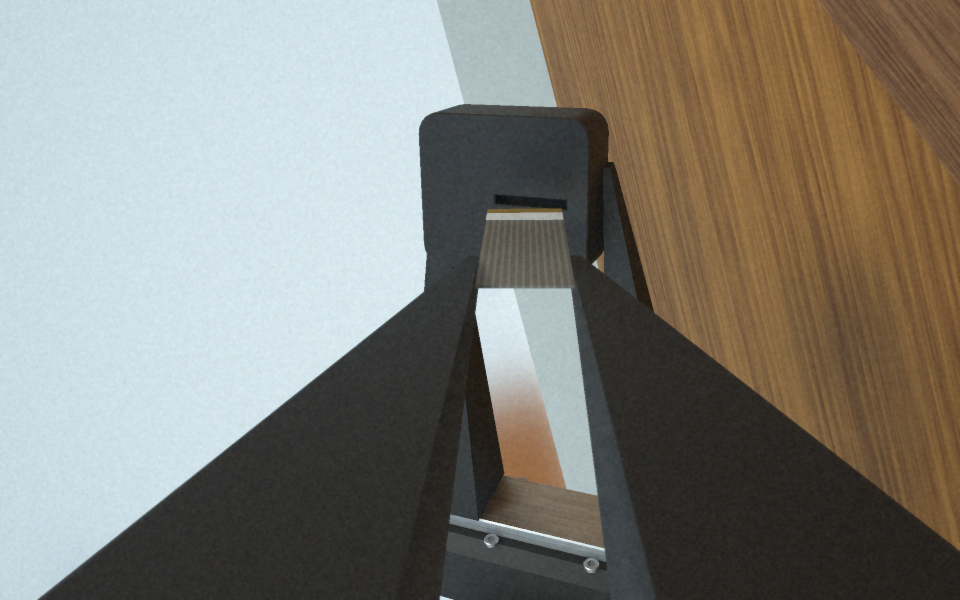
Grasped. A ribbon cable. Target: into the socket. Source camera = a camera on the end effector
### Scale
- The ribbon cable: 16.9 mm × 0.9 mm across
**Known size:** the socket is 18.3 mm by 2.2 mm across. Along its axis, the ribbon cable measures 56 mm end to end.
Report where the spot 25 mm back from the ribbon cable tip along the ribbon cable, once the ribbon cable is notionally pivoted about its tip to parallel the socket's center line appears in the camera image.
(480, 239)
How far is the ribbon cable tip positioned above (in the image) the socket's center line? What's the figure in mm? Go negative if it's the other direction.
0
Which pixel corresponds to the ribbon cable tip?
(524, 210)
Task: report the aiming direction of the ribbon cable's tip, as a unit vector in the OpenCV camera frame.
[0.05, -0.33, 0.94]
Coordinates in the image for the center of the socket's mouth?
(529, 202)
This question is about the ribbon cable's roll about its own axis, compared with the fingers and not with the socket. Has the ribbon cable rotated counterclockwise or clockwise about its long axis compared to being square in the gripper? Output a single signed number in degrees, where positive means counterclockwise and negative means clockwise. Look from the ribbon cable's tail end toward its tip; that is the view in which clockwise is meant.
0
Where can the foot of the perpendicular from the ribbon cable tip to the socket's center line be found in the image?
(516, 211)
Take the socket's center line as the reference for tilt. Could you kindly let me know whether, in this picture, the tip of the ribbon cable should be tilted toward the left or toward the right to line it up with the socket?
The tip should be tilted toward the right.
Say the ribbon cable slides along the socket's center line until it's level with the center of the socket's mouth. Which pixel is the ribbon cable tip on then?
(538, 201)
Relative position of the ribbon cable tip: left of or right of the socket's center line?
right
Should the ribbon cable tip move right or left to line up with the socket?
left
